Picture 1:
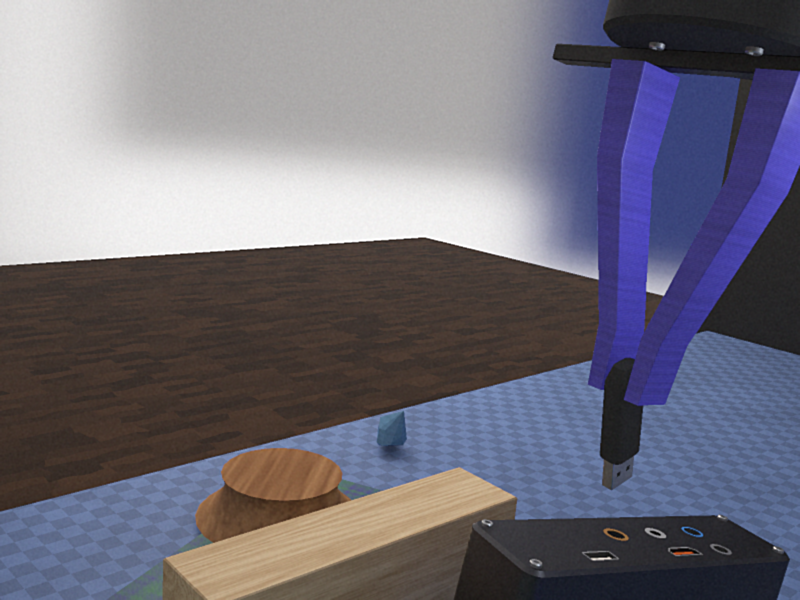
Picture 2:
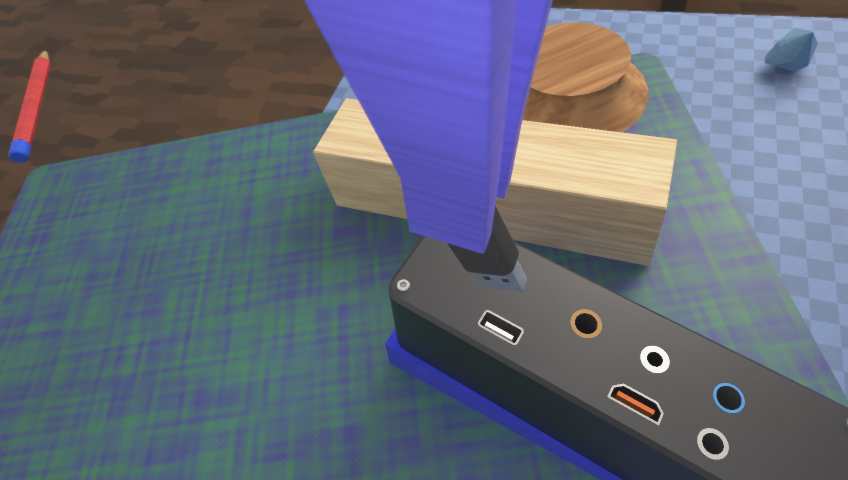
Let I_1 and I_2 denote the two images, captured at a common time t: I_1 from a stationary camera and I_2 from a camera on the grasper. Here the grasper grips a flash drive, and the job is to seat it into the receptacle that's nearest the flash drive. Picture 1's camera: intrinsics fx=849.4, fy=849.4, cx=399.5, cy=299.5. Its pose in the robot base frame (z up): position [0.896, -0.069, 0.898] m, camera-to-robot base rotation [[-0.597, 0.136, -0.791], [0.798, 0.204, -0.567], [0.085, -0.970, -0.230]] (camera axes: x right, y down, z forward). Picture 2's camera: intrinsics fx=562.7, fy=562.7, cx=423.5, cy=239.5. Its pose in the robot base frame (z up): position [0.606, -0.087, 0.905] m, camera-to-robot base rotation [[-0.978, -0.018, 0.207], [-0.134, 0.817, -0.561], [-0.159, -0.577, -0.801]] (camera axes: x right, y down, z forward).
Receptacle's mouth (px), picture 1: [600, 555]
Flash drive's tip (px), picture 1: [617, 481]
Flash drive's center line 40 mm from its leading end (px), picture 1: [624, 385]
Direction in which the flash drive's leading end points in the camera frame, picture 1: [0.04, 0.90, 0.43]
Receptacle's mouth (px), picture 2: [500, 327]
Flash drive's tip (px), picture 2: [504, 282]
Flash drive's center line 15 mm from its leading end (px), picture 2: [487, 253]
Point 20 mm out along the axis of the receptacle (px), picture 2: [507, 300]
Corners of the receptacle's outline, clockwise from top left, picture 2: [487, 311], [522, 330], [514, 343], [479, 324]
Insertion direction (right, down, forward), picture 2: [0.02, 0.51, 0.86]
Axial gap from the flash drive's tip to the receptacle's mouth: 29.2 mm
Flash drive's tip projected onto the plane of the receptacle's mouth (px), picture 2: [495, 323]
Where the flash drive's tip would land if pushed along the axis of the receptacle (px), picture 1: [596, 555]

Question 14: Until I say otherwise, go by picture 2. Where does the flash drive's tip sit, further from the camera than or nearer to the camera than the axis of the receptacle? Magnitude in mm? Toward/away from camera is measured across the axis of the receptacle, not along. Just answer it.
Further, 0.8 mm

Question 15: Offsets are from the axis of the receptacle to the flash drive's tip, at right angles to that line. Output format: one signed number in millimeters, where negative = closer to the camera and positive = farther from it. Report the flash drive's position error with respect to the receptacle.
0.8

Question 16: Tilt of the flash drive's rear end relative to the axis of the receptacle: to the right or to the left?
Left

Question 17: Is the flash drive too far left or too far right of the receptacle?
left

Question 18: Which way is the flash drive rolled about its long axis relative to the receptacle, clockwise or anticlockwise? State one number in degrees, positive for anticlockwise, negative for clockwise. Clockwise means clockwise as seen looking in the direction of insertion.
+11

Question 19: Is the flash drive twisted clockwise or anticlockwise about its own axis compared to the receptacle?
Anticlockwise
